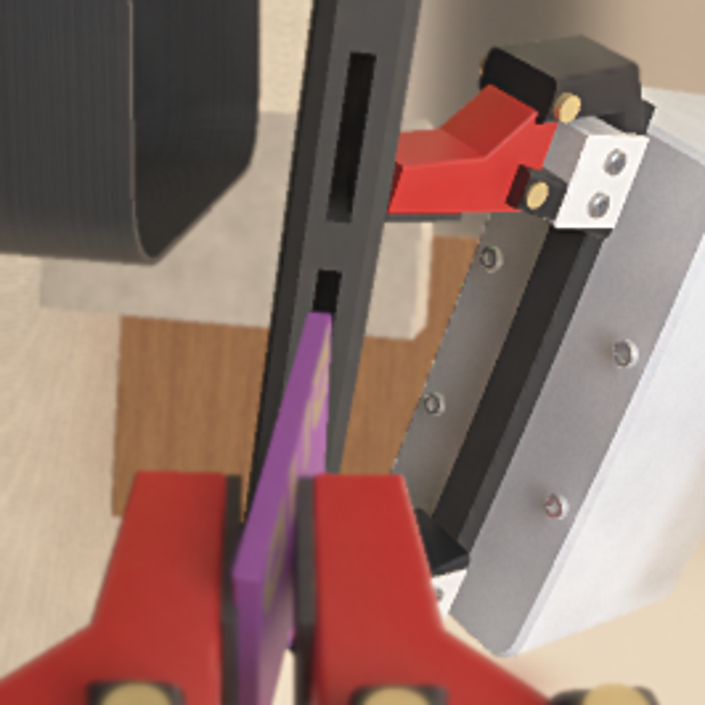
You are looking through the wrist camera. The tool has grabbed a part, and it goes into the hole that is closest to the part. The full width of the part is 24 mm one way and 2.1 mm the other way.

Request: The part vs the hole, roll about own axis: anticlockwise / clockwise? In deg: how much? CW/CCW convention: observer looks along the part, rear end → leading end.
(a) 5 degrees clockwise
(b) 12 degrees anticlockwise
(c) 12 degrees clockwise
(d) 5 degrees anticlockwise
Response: d
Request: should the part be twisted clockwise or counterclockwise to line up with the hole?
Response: clockwise
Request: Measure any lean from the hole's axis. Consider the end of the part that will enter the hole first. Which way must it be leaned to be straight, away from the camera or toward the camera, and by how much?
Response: Away from the camera, 5°
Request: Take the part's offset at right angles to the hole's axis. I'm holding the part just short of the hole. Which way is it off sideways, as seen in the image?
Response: Left.
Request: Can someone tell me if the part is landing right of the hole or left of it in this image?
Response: It's landing left of it.
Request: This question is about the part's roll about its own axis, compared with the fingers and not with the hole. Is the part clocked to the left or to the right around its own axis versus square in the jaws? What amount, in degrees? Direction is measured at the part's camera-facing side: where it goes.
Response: left, 1 degree
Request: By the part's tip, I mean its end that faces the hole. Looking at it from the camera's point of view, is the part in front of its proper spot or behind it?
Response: behind
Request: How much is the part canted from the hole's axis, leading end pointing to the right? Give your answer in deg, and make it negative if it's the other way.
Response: 11
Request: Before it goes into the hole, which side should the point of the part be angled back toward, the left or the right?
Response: It should be angled back toward the left.
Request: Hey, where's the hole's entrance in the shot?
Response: x=350, y=140
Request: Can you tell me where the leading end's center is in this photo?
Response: x=316, y=409
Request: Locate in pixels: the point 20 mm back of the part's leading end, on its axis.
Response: x=276, y=562
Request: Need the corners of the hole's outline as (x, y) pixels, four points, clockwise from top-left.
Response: x=350, y=51, x=376, y=54, x=350, y=223, x=325, y=221
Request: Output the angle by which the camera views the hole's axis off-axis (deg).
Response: 25 degrees
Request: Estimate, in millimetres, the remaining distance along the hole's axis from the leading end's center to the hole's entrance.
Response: 57.4 mm
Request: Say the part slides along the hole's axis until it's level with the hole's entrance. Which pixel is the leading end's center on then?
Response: x=308, y=152
